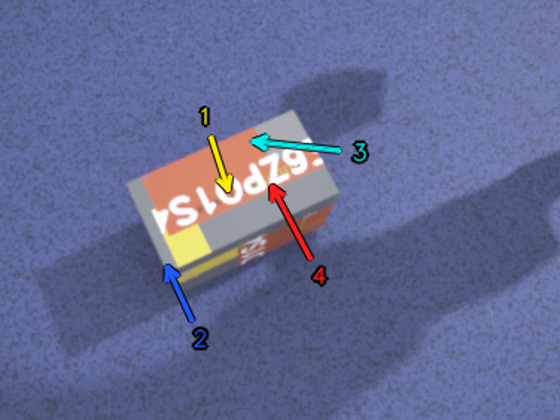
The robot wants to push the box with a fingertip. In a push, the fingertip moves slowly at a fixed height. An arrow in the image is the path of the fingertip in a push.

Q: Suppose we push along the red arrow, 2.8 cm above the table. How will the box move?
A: It slides, and turns counterclockwise by about 25° (seen from above).
